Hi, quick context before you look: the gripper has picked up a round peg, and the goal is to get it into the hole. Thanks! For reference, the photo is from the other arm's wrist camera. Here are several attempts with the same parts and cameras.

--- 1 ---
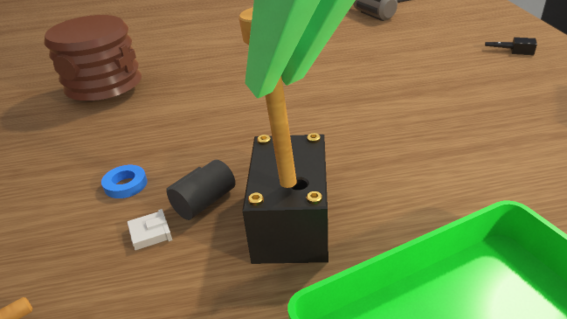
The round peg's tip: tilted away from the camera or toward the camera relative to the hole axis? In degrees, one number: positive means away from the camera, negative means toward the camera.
-1
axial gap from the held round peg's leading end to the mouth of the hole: 2.3 mm

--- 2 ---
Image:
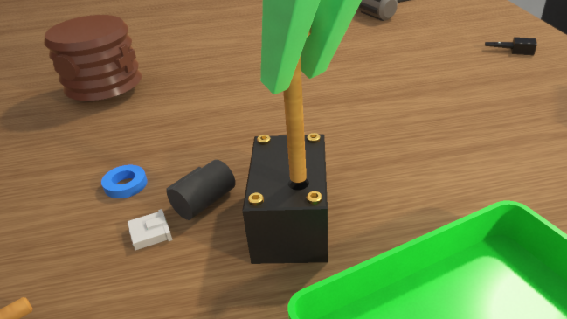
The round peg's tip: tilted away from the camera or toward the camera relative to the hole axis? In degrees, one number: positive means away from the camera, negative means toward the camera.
0
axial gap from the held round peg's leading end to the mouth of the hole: 2.4 mm

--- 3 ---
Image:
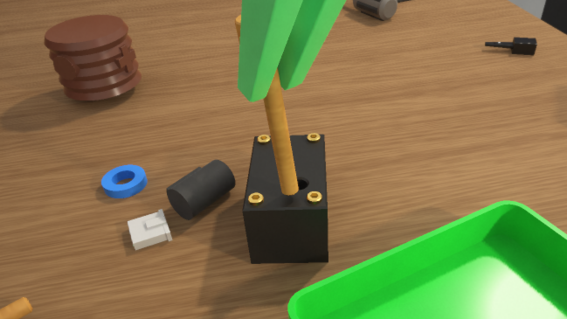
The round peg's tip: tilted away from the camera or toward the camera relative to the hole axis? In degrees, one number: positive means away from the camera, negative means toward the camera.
-3
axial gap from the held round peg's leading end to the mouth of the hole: 2.5 mm

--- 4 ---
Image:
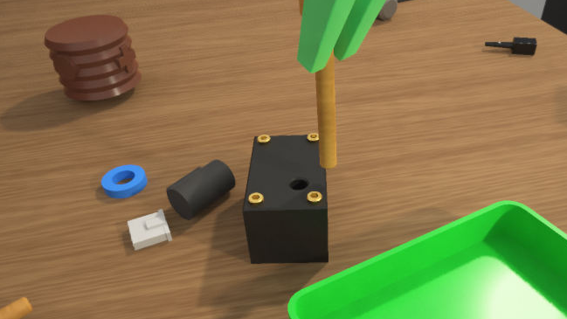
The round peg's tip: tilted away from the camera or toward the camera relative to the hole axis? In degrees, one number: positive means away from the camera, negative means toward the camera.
-2
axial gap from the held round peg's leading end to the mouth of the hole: 8.0 mm

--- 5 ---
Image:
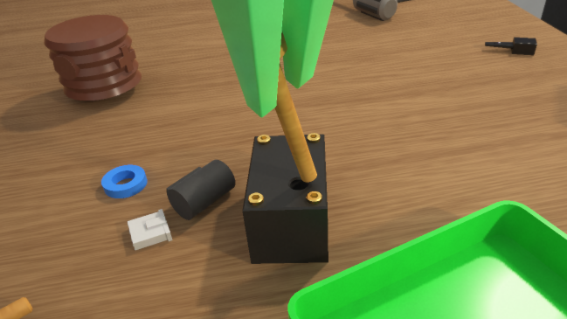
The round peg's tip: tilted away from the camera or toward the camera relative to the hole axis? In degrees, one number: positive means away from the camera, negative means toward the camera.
10
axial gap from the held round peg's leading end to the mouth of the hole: 2.2 mm

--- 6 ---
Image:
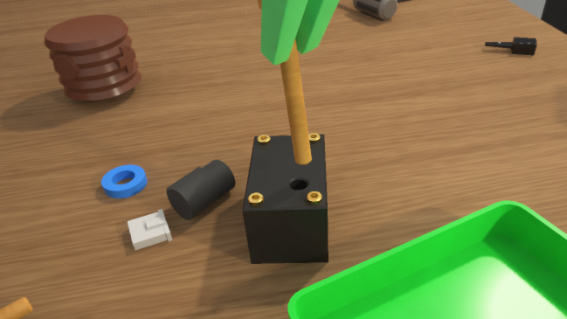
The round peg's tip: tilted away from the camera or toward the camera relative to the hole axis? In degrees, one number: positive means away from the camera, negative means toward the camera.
-6
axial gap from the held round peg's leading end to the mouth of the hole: 10.2 mm

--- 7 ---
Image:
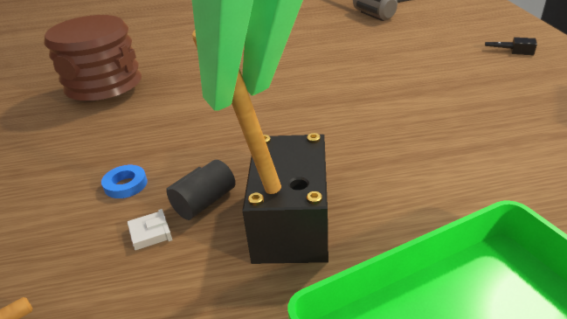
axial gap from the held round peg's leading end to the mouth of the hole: 0.7 mm

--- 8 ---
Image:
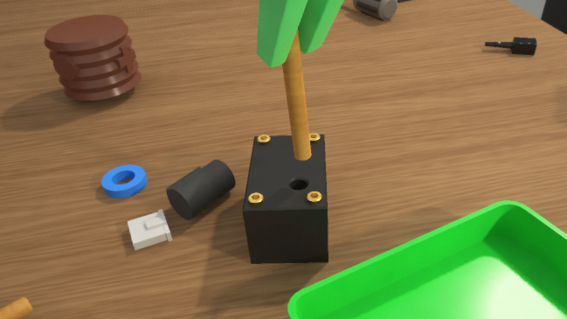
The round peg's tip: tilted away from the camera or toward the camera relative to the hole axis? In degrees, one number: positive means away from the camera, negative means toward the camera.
1
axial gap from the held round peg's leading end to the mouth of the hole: 12.1 mm
